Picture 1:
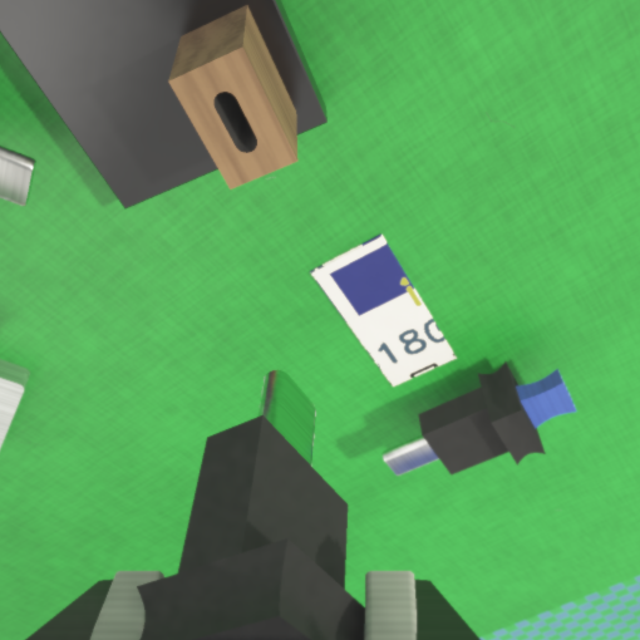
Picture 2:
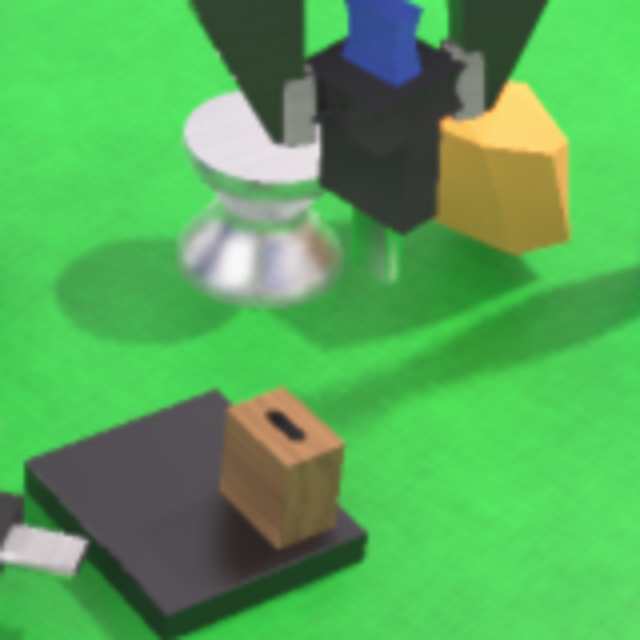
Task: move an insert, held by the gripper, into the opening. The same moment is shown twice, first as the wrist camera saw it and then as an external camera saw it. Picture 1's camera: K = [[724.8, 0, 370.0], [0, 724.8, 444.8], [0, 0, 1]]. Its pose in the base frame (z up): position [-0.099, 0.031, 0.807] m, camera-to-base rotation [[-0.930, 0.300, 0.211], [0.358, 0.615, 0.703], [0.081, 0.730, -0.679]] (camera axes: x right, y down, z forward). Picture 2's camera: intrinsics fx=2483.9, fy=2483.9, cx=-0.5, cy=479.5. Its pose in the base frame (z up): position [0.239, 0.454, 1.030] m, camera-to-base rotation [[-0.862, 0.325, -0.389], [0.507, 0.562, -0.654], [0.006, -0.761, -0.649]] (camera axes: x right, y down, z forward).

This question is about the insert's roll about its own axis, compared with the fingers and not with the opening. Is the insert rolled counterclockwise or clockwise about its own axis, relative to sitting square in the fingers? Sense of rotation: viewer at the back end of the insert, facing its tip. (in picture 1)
Counterclockwise

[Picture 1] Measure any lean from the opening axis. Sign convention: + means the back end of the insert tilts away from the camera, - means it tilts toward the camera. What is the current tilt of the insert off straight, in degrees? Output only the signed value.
+2.3

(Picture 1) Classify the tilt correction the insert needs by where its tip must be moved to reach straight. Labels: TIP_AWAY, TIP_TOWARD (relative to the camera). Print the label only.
TIP_AWAY

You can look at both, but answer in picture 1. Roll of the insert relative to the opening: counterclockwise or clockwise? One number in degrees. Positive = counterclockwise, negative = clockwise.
+8.0

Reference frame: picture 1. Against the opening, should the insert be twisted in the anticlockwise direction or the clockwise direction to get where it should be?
clockwise

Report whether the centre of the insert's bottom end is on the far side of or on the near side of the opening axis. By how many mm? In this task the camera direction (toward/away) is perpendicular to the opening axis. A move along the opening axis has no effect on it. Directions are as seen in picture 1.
Far side, 20.8 mm

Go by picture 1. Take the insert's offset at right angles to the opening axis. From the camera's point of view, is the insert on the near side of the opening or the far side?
The far side.

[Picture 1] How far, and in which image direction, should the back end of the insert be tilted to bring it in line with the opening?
5.1° to the right

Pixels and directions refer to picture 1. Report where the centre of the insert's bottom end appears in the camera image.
(290, 393)

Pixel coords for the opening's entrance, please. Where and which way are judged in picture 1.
(236, 123)

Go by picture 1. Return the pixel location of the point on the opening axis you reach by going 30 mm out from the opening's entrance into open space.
(228, 192)

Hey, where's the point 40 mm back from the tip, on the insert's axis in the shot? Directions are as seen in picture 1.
(267, 589)

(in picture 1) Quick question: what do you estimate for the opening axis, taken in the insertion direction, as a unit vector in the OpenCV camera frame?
[-0.08, -0.73, 0.68]

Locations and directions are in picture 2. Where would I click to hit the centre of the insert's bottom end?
(375, 268)

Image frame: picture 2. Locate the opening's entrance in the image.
(285, 425)

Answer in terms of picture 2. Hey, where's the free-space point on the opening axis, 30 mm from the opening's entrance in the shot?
(296, 326)

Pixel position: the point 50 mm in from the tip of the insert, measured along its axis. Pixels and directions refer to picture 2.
(380, 77)

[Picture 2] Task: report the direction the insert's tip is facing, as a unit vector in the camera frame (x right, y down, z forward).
[0.08, 0.73, 0.68]

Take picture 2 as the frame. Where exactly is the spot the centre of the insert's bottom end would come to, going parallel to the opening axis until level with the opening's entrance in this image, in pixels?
(348, 481)

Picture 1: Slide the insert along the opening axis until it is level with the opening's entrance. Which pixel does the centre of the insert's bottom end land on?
(289, 216)

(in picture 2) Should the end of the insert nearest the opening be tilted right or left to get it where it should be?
left

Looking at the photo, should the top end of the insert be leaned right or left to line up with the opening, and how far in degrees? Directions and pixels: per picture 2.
Right, 4.5°
